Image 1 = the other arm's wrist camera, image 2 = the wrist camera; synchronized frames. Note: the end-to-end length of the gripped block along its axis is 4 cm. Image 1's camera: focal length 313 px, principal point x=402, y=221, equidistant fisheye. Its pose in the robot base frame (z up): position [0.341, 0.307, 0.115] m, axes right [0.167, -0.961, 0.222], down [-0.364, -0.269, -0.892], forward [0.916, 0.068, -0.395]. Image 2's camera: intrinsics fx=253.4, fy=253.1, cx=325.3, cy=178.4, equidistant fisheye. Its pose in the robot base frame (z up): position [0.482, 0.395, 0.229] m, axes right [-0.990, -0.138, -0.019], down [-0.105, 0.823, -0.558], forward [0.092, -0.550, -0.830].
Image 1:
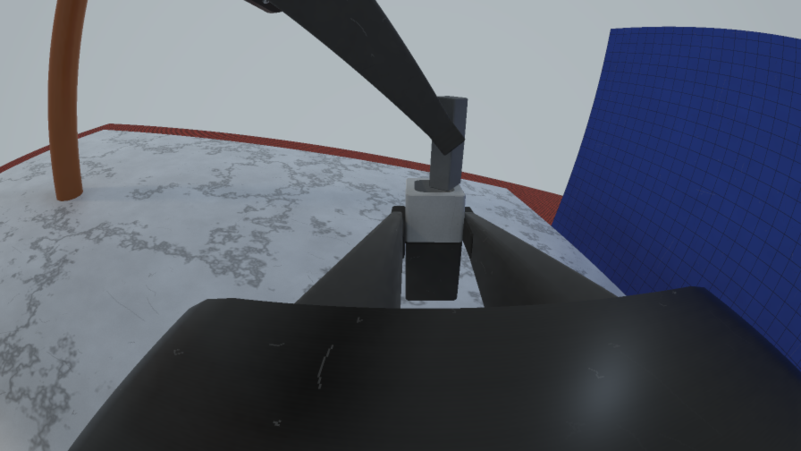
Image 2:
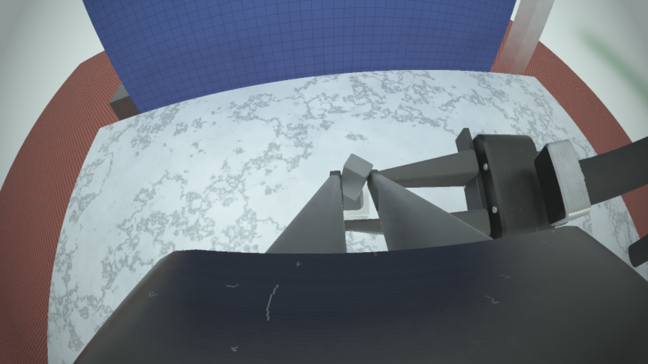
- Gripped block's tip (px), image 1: x=445, y=185
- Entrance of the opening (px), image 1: x=433, y=185
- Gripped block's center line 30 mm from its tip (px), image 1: x=450, y=119
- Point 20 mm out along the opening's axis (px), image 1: x=434, y=142
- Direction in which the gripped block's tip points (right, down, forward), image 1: [-0.03, 0.89, 0.45]
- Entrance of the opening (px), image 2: x=347, y=197
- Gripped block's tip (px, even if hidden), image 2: x=349, y=190
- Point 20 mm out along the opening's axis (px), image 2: x=348, y=188
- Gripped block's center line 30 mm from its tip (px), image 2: x=356, y=172
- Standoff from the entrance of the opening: 0.8 mm
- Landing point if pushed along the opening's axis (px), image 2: x=349, y=190
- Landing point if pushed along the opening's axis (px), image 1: x=444, y=186
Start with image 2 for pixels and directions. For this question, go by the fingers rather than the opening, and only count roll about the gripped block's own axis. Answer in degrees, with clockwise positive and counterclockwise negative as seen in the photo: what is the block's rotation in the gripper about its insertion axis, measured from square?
+32°
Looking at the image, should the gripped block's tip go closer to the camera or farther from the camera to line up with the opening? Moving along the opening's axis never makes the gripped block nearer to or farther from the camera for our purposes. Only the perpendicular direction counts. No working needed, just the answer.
Closer
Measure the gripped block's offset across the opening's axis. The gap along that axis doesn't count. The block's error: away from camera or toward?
Away from the camera.
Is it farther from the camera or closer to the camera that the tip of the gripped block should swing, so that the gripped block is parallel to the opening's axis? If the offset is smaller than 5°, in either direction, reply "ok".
ok
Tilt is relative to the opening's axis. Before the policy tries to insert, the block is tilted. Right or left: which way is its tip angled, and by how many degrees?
Left, 4 degrees
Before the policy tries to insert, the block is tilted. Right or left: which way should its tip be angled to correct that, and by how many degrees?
Right, 4 degrees
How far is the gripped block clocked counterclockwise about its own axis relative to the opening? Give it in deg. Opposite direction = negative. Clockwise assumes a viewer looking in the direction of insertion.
-32
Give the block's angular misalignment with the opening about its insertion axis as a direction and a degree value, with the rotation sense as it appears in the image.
clockwise 32 deg
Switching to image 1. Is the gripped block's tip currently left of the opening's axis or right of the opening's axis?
Right
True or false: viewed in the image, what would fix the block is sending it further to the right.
False
